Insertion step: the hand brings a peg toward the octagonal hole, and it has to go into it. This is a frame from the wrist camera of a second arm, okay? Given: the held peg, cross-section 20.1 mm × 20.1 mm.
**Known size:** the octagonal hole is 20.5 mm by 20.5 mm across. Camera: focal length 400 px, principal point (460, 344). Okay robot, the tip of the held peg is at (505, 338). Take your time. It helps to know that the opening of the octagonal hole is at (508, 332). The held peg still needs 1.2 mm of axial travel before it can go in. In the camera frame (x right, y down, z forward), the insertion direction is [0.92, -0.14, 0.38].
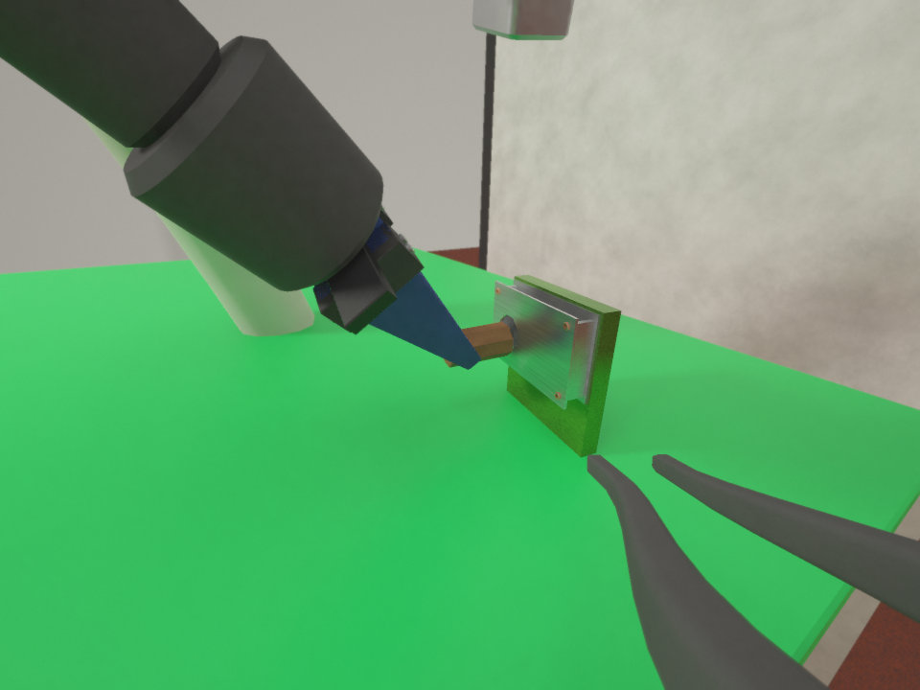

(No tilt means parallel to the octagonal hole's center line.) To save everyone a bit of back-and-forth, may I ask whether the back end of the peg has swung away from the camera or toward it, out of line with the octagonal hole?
Away
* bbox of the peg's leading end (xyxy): [499, 323, 513, 353]
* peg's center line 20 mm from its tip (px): (476, 344)
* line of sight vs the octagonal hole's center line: 61°
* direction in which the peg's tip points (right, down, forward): [0.93, -0.18, 0.32]
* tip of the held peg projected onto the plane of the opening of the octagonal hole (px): (507, 338)
